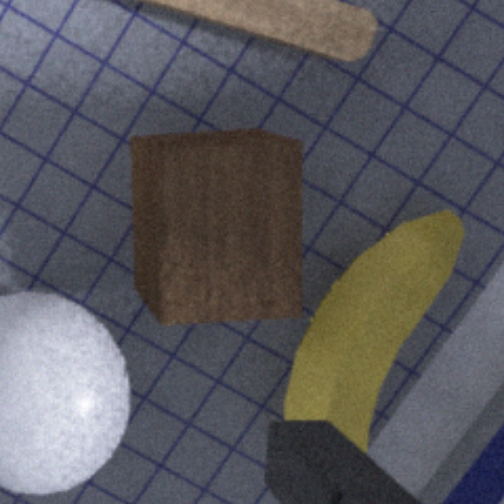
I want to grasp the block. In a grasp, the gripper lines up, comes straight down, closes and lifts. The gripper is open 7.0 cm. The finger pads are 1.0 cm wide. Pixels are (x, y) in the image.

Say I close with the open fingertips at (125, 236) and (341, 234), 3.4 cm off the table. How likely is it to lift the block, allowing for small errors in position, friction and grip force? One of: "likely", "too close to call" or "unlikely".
too close to call
